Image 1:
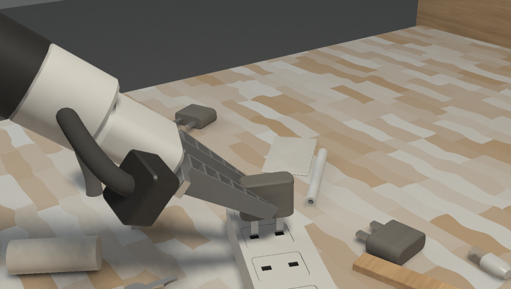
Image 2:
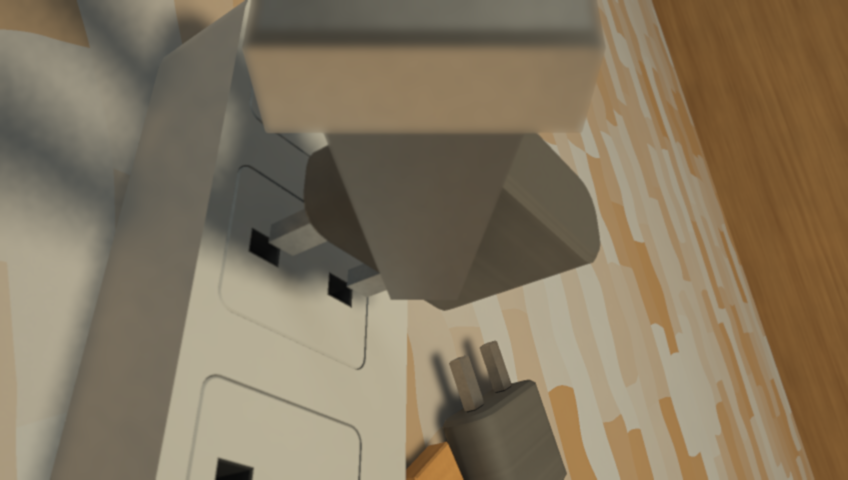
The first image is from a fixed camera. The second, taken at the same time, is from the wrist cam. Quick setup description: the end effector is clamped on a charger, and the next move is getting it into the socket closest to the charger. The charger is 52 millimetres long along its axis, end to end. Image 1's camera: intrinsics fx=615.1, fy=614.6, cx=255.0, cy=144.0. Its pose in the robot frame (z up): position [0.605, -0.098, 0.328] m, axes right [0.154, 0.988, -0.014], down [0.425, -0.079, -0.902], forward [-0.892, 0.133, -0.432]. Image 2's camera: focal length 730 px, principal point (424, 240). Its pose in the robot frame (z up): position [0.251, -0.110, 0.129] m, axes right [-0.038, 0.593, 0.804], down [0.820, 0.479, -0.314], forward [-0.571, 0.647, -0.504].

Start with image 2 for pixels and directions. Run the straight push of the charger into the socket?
Yes. It's lined up and straight, so push it straight in.
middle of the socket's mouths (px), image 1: (266, 235)
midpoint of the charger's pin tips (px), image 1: (266, 231)
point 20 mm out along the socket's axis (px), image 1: (266, 215)
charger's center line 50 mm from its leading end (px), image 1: (266, 179)
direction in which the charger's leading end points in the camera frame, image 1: [0.02, 0.90, 0.43]
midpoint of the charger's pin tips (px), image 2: (319, 263)
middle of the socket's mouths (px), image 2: (304, 270)
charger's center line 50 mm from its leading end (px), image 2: (535, 174)
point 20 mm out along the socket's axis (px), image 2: (379, 239)
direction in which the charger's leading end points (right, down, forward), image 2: [-0.80, 0.32, 0.51]
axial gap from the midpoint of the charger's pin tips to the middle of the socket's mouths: 0.004 m
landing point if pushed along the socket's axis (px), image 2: (304, 270)
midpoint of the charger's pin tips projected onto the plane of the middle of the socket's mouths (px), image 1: (266, 235)
